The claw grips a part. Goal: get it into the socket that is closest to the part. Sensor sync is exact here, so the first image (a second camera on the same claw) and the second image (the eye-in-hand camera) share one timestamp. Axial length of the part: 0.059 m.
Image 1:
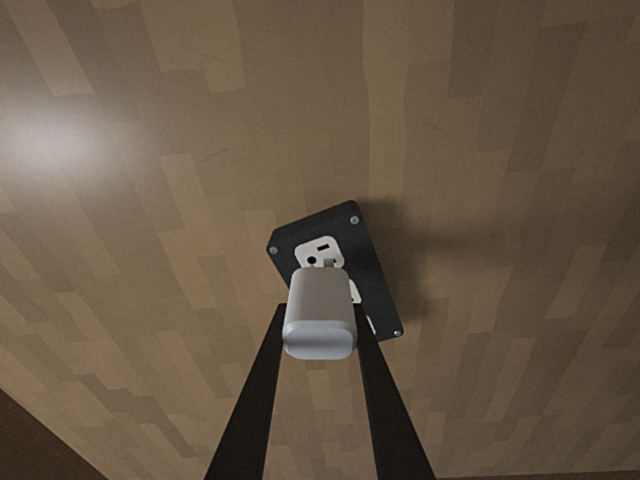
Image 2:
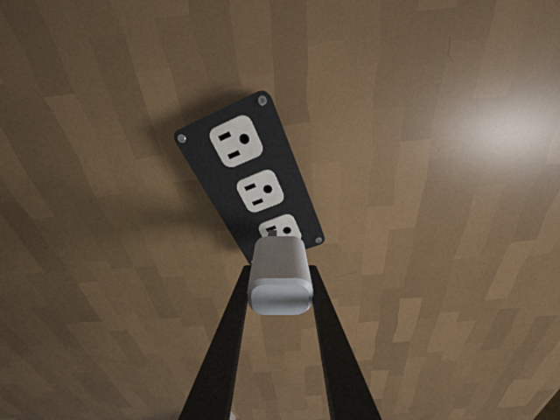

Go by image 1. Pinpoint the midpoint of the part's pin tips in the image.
x=320, y=267
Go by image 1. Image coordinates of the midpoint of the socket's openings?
x=319, y=257
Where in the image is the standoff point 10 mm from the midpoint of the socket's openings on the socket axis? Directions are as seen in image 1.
x=319, y=265
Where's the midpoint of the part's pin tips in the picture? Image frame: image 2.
x=279, y=238
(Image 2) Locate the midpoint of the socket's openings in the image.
x=280, y=232
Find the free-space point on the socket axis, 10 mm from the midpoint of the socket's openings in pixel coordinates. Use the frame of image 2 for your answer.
x=280, y=239
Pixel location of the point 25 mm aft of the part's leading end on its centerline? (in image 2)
x=279, y=258
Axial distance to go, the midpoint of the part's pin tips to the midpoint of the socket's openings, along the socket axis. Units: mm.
9.7 mm
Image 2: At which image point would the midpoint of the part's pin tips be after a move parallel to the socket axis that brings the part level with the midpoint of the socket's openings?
x=279, y=231
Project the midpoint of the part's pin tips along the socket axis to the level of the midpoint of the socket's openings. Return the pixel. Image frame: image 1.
x=320, y=259
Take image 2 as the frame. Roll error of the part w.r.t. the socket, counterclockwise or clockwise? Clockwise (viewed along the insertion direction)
clockwise
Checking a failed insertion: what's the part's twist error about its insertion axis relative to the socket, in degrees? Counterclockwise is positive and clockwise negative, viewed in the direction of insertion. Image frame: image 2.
-23°
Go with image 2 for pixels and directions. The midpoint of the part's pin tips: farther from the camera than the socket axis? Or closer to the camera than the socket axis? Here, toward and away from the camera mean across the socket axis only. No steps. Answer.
closer
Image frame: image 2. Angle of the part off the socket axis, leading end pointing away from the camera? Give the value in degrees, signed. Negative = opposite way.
+1
